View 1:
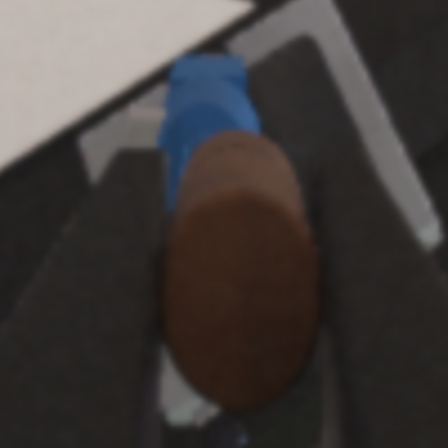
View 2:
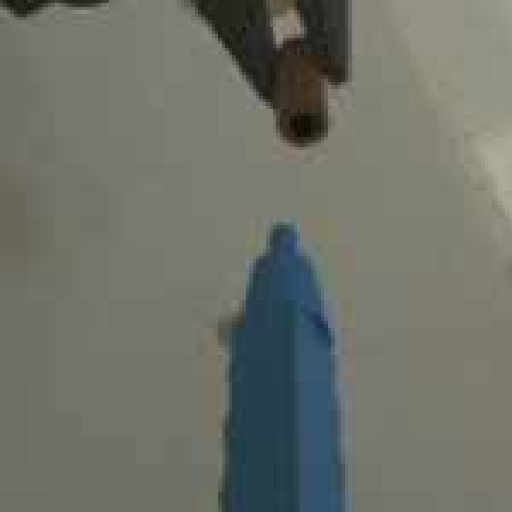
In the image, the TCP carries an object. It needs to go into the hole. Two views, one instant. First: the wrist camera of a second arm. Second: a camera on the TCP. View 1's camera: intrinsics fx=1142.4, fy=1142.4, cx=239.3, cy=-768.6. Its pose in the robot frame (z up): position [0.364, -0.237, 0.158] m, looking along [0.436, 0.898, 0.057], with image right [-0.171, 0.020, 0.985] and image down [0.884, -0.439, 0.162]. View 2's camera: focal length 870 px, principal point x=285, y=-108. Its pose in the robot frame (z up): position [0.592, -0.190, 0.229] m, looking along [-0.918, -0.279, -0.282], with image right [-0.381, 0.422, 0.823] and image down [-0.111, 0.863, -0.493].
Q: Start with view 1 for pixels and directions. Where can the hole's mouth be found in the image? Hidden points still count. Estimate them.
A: x=237, y=206
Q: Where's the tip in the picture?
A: x=202, y=172
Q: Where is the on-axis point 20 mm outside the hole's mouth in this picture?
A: x=236, y=159
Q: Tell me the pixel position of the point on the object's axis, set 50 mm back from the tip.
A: x=210, y=104
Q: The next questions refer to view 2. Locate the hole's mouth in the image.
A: x=303, y=125
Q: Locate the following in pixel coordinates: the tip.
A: x=283, y=235
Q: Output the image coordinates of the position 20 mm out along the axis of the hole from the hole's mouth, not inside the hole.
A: x=307, y=205
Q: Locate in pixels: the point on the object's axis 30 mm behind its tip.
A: x=285, y=439
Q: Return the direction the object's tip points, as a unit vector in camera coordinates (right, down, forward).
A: [-0.01, -0.30, 0.95]
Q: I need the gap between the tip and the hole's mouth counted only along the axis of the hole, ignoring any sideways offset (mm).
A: 26 mm
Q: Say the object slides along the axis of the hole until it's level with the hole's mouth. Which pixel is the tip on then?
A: x=282, y=125
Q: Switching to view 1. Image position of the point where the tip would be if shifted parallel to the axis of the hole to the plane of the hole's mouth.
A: x=194, y=237
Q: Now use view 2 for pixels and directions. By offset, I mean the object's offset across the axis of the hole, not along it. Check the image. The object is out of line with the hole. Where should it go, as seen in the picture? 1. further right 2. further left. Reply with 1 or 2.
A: 1
